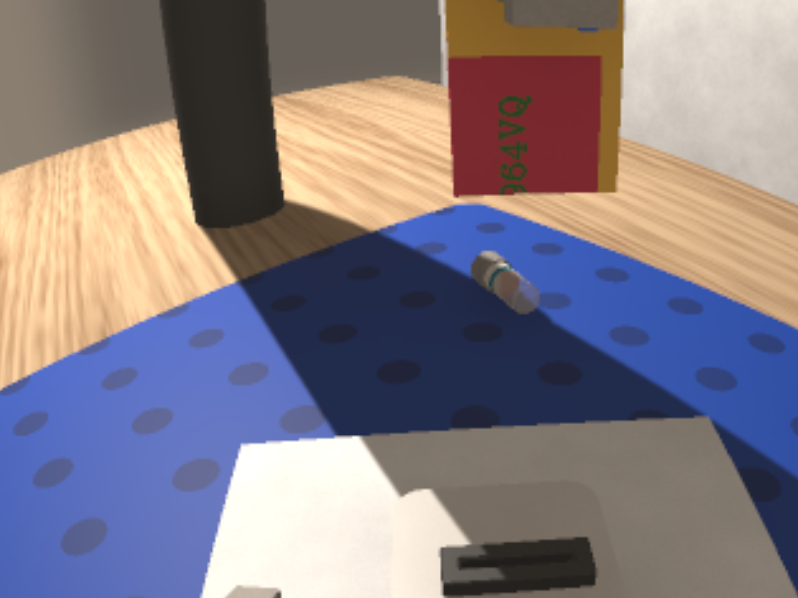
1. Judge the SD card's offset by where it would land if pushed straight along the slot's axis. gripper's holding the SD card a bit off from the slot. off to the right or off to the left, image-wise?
to the right
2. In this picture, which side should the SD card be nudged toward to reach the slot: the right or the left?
It should be nudged toward the left.
